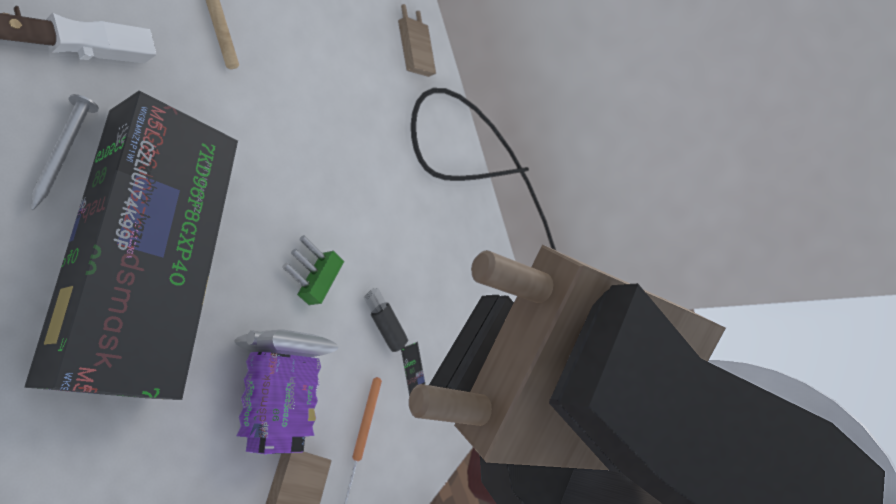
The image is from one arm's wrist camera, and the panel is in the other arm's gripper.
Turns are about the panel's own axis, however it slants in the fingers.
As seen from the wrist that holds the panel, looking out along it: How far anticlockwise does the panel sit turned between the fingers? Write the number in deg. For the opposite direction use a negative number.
27.1

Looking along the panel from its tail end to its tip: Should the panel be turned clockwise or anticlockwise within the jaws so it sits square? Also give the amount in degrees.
27.1° clockwise

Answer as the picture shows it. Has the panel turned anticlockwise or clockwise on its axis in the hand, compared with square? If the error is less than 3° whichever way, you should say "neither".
clockwise

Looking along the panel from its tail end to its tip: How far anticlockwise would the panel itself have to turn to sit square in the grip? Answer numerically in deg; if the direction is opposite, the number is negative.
-27.1
